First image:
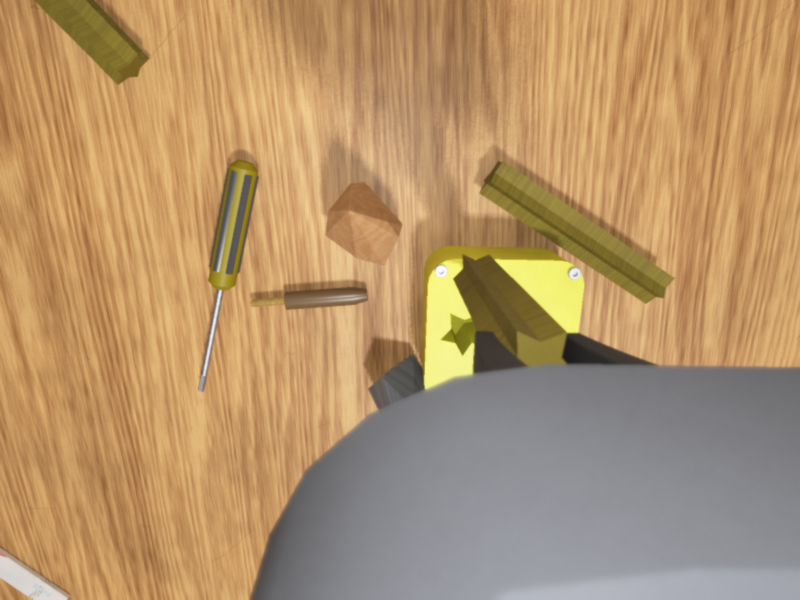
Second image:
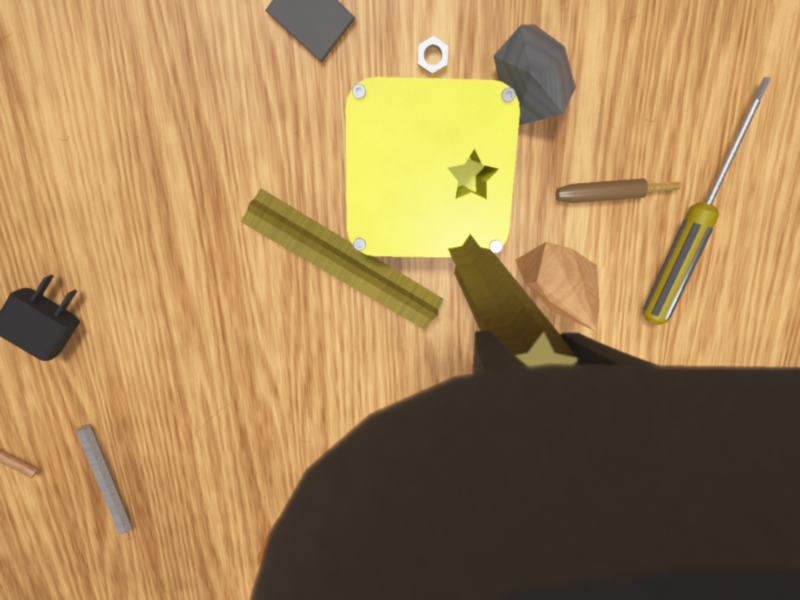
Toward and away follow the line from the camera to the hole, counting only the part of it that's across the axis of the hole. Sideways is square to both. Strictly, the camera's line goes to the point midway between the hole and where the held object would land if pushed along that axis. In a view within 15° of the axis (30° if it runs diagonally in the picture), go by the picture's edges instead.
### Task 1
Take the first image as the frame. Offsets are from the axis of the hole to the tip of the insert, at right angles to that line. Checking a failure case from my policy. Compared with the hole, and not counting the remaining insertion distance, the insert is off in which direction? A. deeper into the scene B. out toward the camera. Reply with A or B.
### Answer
B
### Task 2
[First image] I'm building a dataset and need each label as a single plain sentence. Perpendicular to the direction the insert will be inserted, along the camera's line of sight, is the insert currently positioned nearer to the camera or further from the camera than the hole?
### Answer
It is positioned nearer to the camera.
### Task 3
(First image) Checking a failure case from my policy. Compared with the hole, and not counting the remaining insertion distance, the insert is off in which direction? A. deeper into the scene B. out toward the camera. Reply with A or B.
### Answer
B
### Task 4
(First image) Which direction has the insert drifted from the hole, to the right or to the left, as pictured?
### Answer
It has drifted to the right.
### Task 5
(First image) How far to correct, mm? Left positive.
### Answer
16 mm
